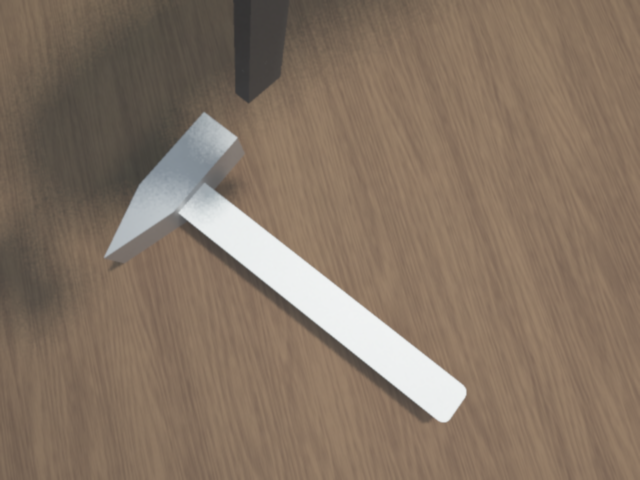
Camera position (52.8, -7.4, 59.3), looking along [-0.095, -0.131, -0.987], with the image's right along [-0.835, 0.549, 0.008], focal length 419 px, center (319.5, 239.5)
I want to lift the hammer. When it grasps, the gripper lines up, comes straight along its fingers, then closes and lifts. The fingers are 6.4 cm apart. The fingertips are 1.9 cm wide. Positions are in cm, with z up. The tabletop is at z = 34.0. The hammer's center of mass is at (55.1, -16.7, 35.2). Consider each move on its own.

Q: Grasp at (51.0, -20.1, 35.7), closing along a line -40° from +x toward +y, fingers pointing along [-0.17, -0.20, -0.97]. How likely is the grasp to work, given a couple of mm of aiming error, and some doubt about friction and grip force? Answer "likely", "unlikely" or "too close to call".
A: unlikely

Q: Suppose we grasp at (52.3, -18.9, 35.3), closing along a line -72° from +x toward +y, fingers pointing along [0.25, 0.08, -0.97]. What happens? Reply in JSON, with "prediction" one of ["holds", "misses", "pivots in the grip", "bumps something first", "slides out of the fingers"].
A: {"prediction": "holds"}

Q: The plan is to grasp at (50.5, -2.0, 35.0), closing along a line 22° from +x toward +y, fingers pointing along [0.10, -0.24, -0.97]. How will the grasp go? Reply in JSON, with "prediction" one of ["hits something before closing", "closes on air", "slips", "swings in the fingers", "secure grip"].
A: {"prediction": "swings in the fingers"}
